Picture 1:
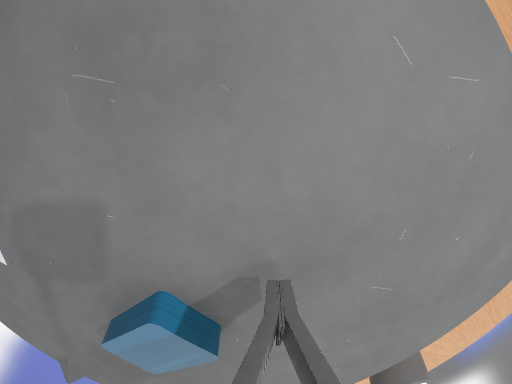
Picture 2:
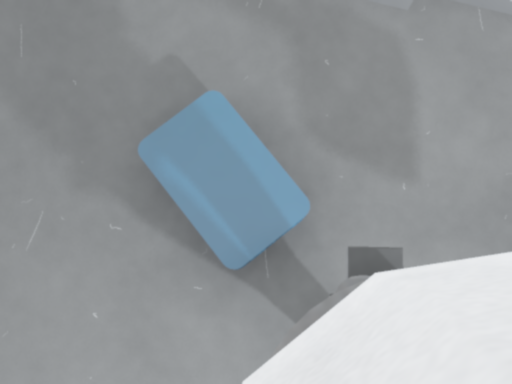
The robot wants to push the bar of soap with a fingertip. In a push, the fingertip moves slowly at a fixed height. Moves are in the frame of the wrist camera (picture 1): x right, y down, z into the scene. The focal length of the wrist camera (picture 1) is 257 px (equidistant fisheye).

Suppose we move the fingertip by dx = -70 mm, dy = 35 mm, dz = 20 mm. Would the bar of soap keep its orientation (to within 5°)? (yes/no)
no
